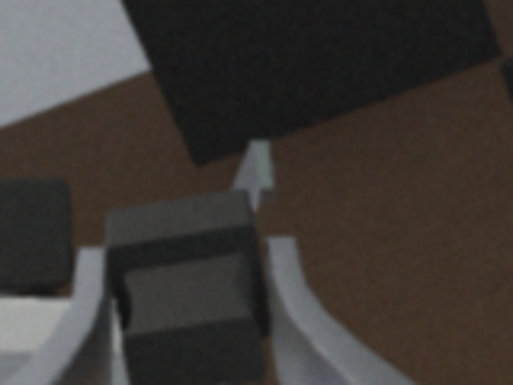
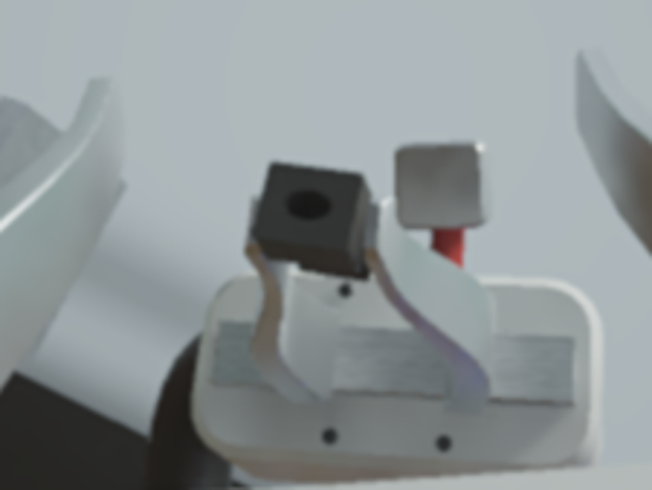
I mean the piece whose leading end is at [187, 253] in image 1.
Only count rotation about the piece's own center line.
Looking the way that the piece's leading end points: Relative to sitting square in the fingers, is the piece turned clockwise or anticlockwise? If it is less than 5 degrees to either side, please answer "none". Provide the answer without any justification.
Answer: Anticlockwise
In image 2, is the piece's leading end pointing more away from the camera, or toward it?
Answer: Toward
